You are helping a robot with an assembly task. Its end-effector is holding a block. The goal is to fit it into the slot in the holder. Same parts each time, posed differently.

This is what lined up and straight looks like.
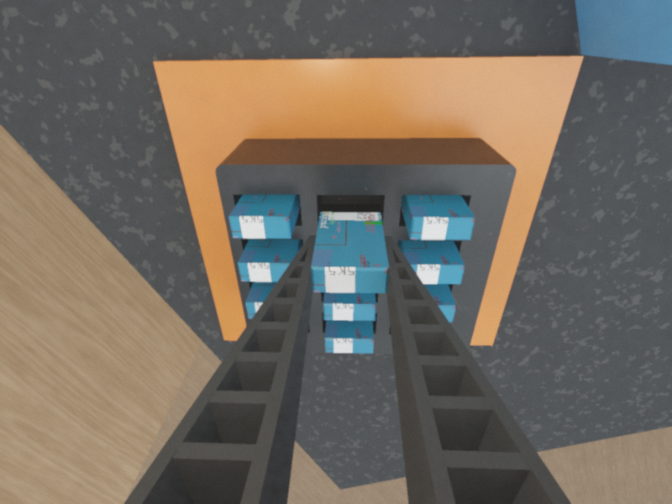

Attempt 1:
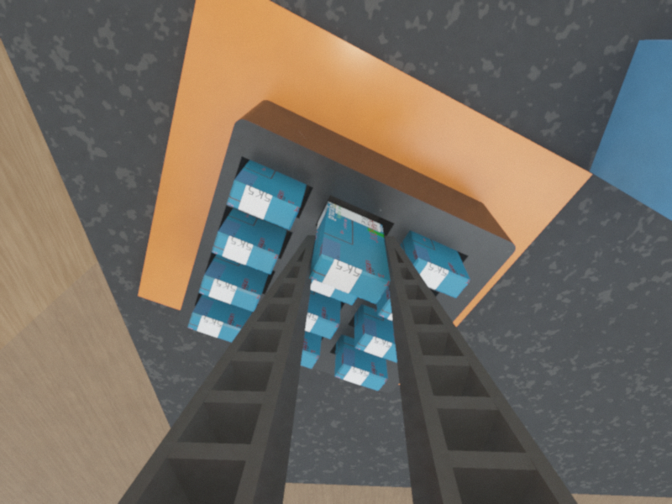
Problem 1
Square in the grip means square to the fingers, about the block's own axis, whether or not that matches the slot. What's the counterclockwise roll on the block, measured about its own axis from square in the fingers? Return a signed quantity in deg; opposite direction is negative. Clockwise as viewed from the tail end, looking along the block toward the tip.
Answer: -25
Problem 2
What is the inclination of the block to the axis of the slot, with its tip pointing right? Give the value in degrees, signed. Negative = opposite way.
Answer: 0
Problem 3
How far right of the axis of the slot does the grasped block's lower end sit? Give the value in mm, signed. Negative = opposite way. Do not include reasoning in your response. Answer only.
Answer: -2
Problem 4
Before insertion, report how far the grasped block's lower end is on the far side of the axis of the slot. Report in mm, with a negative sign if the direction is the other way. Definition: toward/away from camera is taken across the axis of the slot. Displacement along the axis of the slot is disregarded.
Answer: -1

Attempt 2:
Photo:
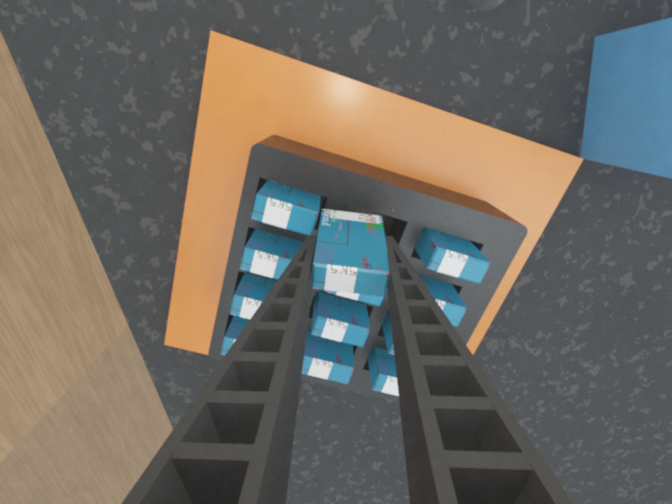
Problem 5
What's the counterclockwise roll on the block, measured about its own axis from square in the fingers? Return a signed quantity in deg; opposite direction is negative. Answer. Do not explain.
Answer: -7
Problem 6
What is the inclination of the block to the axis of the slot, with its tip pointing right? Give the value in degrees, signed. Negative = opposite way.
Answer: 5
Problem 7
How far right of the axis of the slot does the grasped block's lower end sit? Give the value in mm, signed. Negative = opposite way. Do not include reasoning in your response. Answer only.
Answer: -8
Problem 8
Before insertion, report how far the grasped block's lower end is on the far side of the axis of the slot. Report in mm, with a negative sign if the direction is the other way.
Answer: -7

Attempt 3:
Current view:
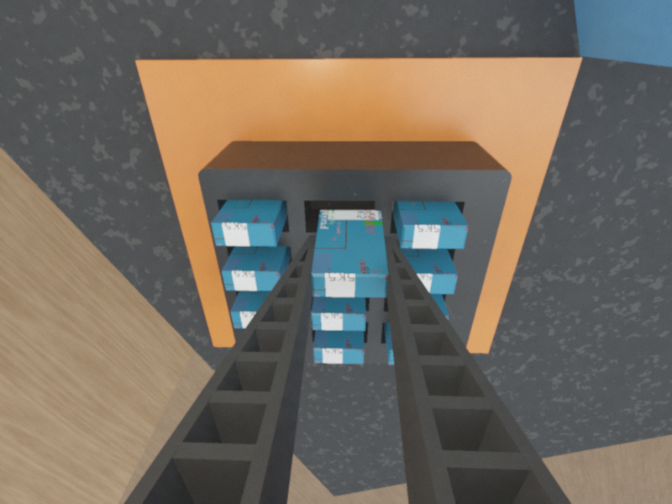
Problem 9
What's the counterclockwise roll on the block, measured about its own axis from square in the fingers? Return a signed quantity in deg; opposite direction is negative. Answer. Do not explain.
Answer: 0
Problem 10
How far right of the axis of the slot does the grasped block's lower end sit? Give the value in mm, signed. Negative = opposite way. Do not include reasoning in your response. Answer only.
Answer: 5
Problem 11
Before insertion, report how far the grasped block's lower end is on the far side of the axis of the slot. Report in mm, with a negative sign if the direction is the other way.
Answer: -1

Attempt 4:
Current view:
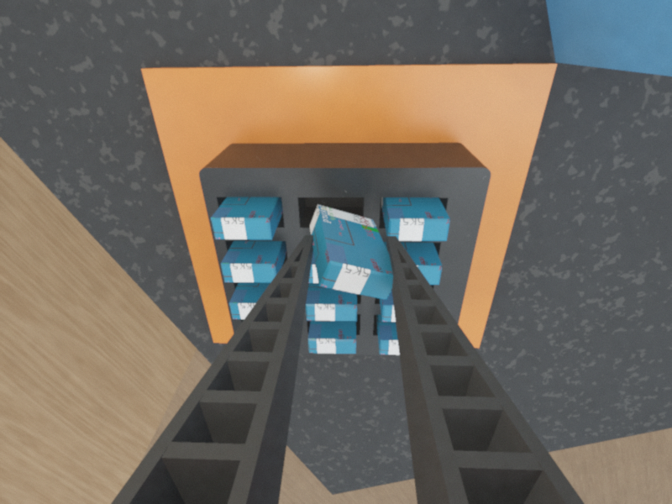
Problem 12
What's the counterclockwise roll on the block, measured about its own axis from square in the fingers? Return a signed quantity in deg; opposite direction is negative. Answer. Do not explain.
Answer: -21
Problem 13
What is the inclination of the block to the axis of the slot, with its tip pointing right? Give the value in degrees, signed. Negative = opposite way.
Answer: -10
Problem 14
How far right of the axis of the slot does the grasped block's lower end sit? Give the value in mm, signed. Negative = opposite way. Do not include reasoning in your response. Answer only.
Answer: 5
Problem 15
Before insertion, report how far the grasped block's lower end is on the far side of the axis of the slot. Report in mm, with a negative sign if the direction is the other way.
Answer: -3

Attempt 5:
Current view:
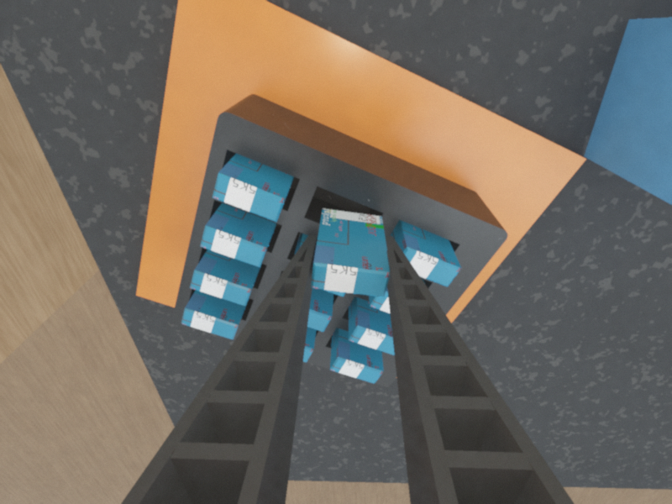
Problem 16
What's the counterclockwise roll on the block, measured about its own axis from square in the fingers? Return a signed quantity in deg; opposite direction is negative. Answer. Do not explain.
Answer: -8
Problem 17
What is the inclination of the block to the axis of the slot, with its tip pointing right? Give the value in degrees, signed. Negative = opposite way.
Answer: 0
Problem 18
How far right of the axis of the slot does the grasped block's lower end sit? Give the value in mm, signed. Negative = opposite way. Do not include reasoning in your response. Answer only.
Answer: 3
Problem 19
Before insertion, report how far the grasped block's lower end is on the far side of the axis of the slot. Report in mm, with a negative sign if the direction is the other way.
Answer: 3

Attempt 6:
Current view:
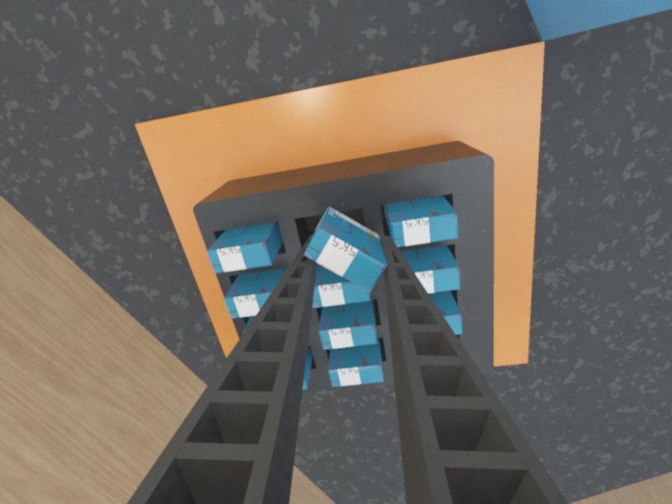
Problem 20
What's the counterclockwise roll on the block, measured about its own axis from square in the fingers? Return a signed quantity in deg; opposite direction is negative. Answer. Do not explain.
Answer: -30
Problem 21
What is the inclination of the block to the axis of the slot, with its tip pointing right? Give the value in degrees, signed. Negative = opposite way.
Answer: 1
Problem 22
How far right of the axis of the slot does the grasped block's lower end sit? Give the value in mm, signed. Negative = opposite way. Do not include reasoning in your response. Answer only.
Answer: 7
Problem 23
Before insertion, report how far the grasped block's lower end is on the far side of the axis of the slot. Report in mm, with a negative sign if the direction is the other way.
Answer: -2

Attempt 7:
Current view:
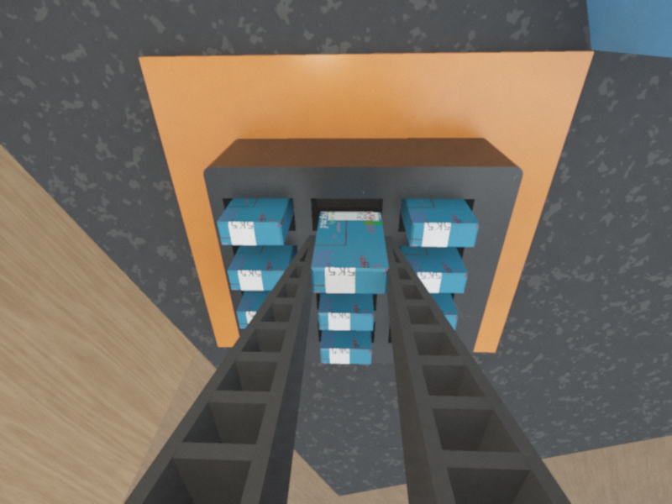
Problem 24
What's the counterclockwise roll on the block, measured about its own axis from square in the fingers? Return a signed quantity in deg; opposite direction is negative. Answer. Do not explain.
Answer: 0
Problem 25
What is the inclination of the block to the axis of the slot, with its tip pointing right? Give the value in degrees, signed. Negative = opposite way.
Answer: 0
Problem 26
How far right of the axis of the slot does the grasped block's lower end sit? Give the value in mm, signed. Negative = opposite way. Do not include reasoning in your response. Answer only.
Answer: 2
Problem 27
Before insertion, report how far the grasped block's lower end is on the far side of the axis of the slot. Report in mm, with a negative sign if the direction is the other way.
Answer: 2
